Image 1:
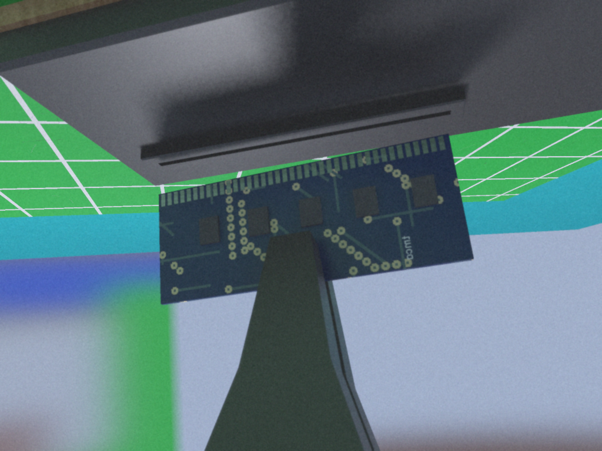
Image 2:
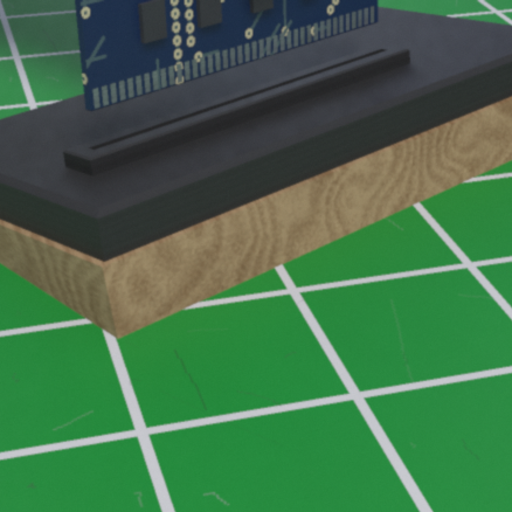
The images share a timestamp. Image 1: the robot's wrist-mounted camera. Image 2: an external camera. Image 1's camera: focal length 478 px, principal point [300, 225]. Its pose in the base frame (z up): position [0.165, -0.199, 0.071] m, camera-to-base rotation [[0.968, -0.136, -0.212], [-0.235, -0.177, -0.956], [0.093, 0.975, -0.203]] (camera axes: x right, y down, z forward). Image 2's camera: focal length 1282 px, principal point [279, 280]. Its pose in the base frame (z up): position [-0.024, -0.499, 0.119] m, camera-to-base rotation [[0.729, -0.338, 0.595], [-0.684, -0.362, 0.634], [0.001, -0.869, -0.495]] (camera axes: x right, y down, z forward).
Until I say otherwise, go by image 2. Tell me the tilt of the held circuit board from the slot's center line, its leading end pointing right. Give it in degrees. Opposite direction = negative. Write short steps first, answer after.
Leading end at [245, 62]
10 mm back along its center line: [243, 12]
If it were straight, that would be at [241, 12]
The difference has a component of 2.7 px right
At about 5.07 px/mm, that's 2.7 / 5.07 = 0.5 mm
Its rear end leans asin(0.5 / 10) = 3° that way, so its leading end points left
Answer: -3

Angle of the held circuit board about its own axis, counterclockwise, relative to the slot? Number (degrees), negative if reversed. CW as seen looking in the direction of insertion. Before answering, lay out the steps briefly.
Across its leading end, its midline runs from [96, 108] to [369, 23]
Matched to the slot, that would run from [90, 106] to [375, 25]
So it's rolled about 3° counterclockwise
Answer: 3

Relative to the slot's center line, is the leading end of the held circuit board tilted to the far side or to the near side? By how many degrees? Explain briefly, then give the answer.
If it were straight, the held circuit board would be seen about 75° from end-on
It's seen about 74° from end-on
Its rear end leans 75 - 74 = 1° to the near side, so its leading end points to the far side
Answer: 1° to the far side

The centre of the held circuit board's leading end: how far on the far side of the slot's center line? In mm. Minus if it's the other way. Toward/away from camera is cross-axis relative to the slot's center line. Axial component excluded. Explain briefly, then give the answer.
Image 2: leading end at [245, 62], slot at [251, 94]
Image 1: leading end at [293, 166], slot at [295, 140]
Let g be the gap along the axis, d the offset away from image 2's camera, and s the offset to the right in image 2
s ≈ -0.4 mm
In image 2 it looks 6.5 mm out along the axis: 0.96 g + 0.28 d = 6.5
In image 1 it looks 6.9 mm out along the axis: 0.88 g - 0.43 d + 0.22 s = 6.9
Solving: g = 7.2 mm, d = -1.5 mm
Answer: -1.5
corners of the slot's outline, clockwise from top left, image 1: [162, 162], [445, 111], [444, 115], [165, 165]
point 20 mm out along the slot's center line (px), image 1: [300, 210]
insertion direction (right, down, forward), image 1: [-0.06, -0.94, 0.32]
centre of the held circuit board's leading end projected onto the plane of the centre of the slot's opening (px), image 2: [249, 96]
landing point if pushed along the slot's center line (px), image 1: [291, 142]

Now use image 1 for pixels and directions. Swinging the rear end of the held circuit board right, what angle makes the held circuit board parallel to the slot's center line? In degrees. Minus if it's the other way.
-2

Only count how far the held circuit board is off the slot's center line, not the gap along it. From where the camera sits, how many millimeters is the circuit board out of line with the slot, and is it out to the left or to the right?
1.1 mm, to the left

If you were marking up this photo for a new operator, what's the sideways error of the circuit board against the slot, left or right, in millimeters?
Left, 1.1 mm
